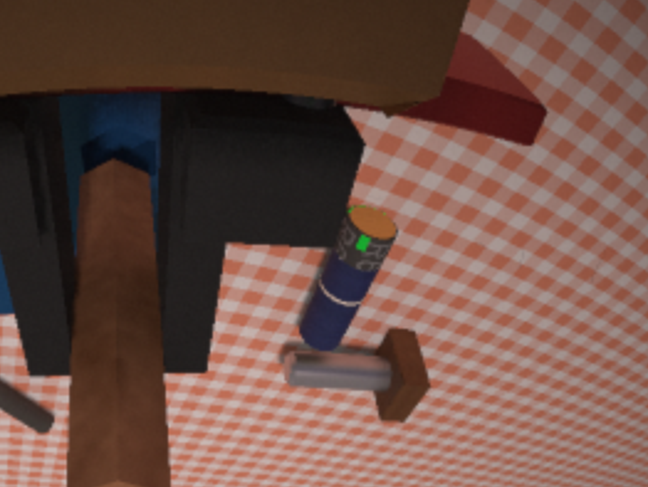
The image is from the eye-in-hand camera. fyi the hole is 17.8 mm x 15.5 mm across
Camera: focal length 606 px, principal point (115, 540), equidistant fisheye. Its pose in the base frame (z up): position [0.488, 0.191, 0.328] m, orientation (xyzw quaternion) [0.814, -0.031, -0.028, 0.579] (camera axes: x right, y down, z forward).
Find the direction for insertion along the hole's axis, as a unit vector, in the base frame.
[0.00, 0.00, -1.00]
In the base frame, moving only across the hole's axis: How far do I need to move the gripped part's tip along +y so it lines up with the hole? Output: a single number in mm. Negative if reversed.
0.0
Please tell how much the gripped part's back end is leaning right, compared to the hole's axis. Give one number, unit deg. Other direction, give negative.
+1
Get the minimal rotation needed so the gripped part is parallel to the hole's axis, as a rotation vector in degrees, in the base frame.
[3, -1, 0]
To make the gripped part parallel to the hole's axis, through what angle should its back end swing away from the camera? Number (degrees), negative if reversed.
+3
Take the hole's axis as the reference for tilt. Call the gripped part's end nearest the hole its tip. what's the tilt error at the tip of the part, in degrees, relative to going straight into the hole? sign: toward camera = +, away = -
-3°
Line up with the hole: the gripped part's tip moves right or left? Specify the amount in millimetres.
Right, 0.8 mm
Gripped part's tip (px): (115, 190)
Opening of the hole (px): (119, 159)
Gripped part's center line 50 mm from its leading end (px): (117, 383)
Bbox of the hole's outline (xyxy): [80, 127, 156, 189]
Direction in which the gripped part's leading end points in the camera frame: [-0.01, -0.92, 0.38]
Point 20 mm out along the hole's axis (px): (118, 217)
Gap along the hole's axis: 11.0 mm
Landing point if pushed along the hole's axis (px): (115, 160)
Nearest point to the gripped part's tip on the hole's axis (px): (118, 190)
